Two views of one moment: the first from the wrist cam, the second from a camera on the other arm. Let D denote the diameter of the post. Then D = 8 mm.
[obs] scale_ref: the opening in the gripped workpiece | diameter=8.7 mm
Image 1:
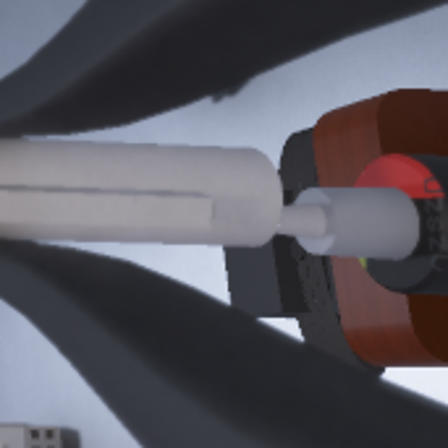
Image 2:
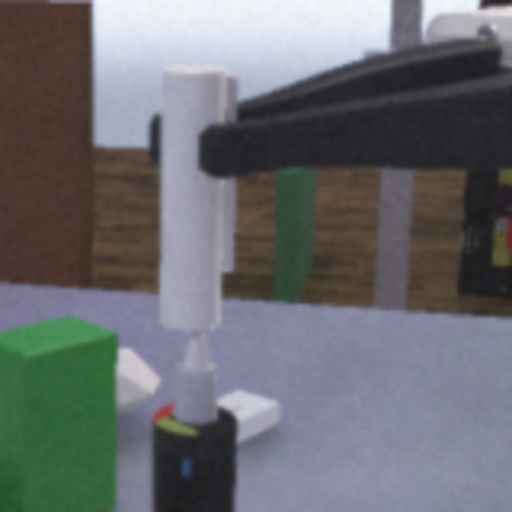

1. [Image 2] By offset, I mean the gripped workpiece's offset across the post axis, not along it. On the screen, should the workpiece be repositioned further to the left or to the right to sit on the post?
It should be repositioned further to the right.
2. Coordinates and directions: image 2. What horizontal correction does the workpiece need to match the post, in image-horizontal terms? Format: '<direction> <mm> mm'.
right 1 mm
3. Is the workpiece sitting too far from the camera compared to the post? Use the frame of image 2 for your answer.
Yes
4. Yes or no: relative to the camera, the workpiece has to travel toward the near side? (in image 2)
Yes
